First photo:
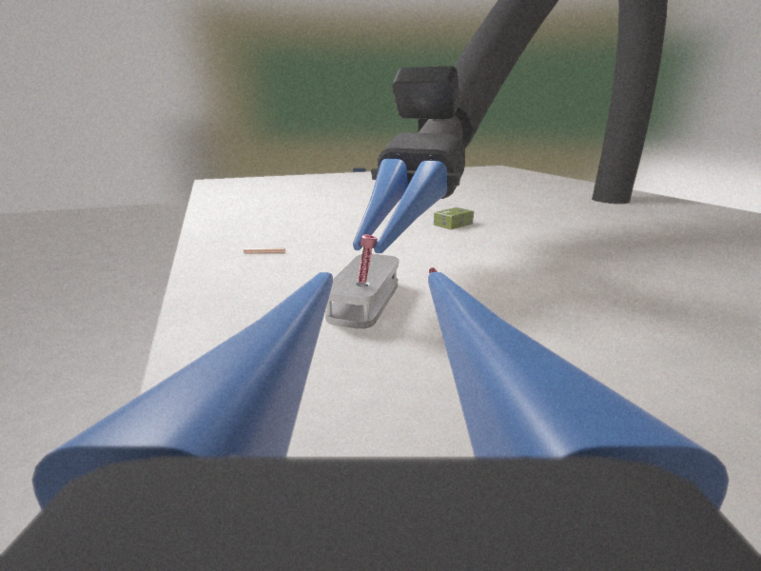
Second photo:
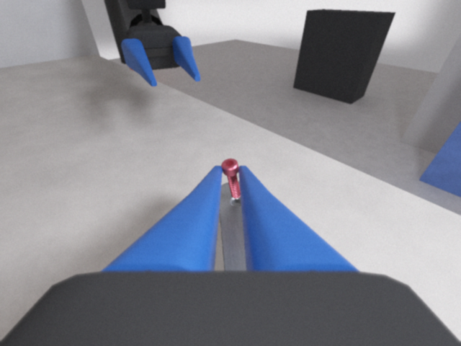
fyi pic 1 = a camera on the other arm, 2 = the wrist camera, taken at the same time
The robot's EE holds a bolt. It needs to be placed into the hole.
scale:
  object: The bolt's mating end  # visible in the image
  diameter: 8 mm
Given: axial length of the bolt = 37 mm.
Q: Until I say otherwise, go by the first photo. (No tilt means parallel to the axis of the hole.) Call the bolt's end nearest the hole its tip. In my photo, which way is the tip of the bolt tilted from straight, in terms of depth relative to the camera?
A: Toward the camera

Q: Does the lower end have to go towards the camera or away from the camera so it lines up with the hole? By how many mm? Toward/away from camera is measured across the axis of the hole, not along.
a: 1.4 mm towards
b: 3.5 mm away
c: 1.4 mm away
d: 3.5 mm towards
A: b

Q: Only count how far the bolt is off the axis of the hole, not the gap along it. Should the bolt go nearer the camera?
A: No

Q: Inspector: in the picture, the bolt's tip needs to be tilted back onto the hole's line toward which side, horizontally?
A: Right

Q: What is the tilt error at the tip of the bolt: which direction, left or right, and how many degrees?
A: Left, 10.4°

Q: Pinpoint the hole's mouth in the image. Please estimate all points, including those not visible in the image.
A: (362, 284)

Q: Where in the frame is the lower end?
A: (361, 281)

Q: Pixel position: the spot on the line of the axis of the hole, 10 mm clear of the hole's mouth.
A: (362, 272)

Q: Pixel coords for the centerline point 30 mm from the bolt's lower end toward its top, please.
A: (368, 245)

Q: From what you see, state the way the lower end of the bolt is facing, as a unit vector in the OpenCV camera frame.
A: [-0.19, 0.92, 0.35]

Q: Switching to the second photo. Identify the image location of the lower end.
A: (235, 195)

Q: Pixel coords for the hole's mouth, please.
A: (236, 201)

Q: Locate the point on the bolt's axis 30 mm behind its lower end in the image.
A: (230, 170)

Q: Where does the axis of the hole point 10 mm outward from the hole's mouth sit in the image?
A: (236, 193)

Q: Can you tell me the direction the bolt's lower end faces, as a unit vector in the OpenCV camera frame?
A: [0.15, 0.69, 0.71]

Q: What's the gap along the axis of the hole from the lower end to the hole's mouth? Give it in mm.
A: 4.1 mm

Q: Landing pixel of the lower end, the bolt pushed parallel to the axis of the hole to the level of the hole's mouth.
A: (235, 198)

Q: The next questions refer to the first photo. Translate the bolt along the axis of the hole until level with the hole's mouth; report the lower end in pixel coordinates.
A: (361, 285)

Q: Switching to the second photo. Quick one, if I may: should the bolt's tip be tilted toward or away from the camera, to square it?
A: Toward

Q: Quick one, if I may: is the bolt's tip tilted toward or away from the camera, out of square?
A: Away
